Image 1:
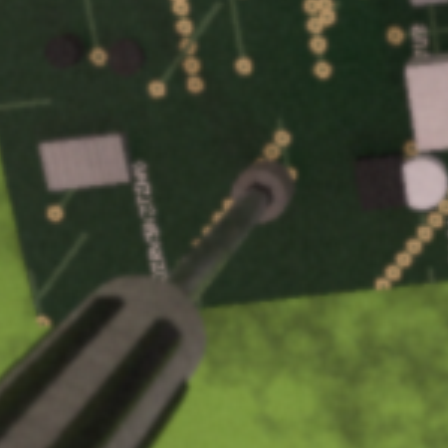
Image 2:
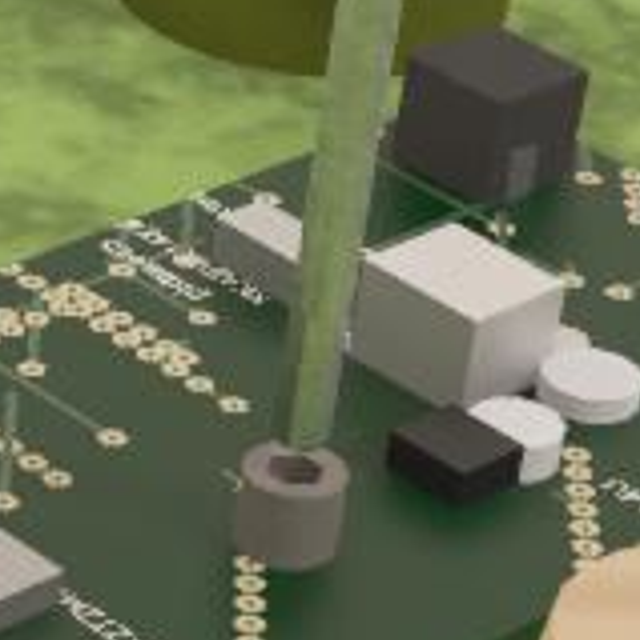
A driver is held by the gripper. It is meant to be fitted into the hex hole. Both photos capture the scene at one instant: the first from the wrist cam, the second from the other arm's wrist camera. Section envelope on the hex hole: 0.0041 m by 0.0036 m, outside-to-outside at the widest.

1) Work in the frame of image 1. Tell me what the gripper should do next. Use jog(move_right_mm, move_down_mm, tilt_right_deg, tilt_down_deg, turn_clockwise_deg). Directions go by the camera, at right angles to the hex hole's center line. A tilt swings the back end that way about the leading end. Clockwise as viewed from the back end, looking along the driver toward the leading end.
jog(0.1, 0.0, 0, 0, -11)
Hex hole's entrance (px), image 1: (259, 196)
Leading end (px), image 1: (254, 201)
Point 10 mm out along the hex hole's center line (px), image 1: (240, 218)
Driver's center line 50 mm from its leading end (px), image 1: (129, 351)
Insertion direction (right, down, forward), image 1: [0.00, -0.25, 0.97]
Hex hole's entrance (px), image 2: (295, 469)
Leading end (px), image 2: (299, 439)
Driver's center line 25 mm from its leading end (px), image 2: (355, 90)
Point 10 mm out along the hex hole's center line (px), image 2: (316, 337)
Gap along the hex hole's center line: 2.3 mm
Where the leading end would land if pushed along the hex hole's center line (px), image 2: (294, 470)
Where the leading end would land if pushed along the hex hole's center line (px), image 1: (258, 196)
